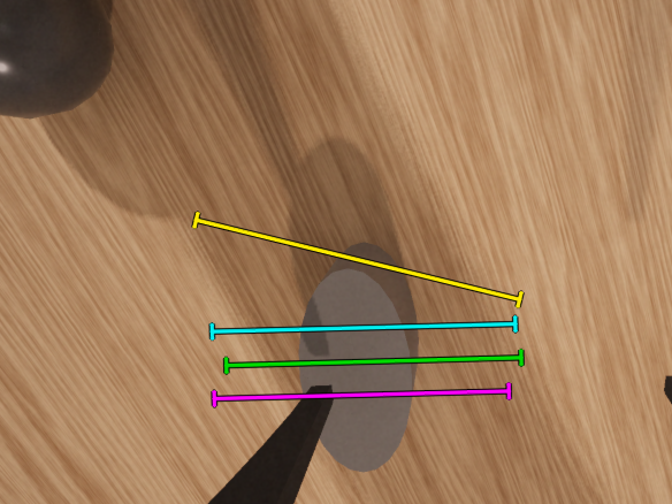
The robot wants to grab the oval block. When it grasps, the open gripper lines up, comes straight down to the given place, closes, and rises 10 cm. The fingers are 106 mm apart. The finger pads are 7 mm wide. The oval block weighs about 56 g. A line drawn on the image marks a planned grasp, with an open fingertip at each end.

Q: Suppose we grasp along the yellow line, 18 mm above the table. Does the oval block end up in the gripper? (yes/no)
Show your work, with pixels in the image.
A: Open fingertips: [196, 220] and [519, 299]
Way in: clear.
The fingers overlap it by 10 mm from their tips.
They meet a corner or a slope.
That's too steep for friction to hold.
Answer: no
